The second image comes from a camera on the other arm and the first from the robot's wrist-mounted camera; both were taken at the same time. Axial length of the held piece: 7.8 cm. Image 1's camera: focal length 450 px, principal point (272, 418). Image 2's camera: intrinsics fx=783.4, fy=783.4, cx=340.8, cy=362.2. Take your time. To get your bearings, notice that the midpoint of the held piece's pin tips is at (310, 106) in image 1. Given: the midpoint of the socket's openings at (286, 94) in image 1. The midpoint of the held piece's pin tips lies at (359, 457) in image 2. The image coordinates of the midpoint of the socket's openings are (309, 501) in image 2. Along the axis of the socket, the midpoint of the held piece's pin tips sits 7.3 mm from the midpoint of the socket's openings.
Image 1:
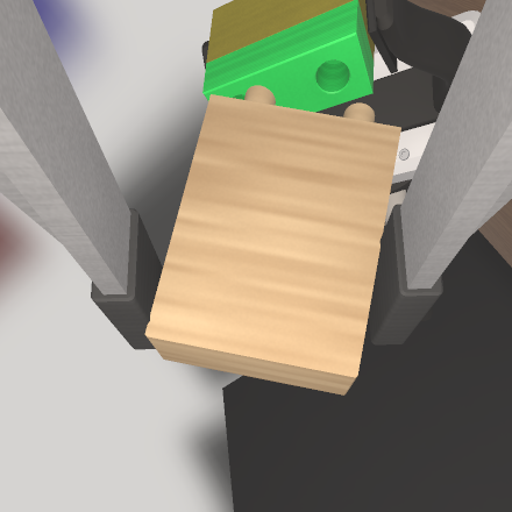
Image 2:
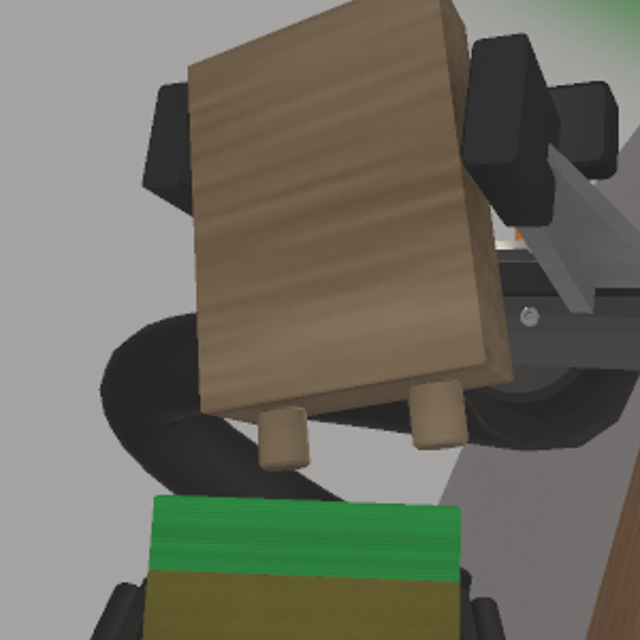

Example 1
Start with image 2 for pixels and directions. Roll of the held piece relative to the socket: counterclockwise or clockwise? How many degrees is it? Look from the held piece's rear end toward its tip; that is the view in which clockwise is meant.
25° clockwise
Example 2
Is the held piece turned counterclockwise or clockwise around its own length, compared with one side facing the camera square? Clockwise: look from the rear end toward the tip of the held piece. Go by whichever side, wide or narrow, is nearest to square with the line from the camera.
Clockwise
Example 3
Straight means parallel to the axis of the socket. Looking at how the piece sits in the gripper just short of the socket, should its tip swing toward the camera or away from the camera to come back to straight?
Its tip should swing 3° away from the camera.
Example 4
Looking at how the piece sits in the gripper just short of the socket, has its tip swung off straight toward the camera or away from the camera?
Its tip has swung 3° toward the camera.
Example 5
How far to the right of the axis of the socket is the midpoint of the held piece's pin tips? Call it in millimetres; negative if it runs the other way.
8
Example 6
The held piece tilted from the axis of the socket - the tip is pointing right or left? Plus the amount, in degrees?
7° right
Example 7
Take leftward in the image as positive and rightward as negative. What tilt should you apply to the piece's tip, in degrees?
7°
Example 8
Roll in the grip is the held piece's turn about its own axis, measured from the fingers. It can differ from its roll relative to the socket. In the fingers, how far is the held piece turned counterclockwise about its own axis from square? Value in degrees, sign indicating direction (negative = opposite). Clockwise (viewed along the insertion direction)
0
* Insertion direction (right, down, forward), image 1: [0.08, -0.98, 0.20]
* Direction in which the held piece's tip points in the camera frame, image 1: [0.20, -0.96, 0.19]
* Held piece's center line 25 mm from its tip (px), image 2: (347, 312)
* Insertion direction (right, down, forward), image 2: [-0.04, 0.98, -0.20]
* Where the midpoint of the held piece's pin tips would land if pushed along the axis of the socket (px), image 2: (358, 503)
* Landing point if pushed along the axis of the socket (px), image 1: (311, 84)
